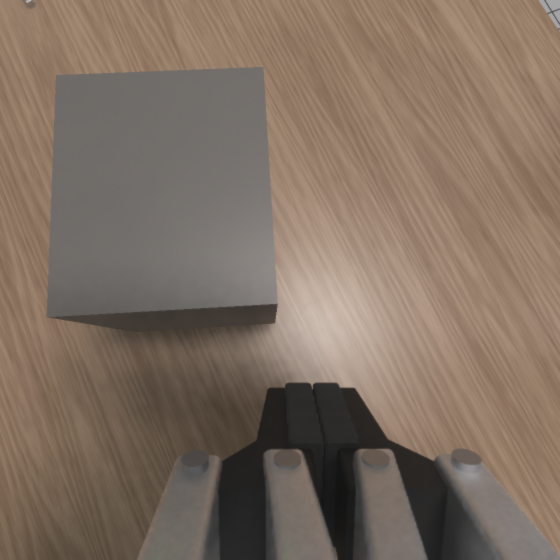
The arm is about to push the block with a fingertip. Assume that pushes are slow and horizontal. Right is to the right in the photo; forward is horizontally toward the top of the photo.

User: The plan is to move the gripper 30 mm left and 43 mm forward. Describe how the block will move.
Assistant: It slides along with almost no turn.

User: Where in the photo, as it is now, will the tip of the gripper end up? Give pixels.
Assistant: (196, 254)

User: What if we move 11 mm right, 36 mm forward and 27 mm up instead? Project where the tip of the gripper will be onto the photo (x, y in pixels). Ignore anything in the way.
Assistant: (378, 260)
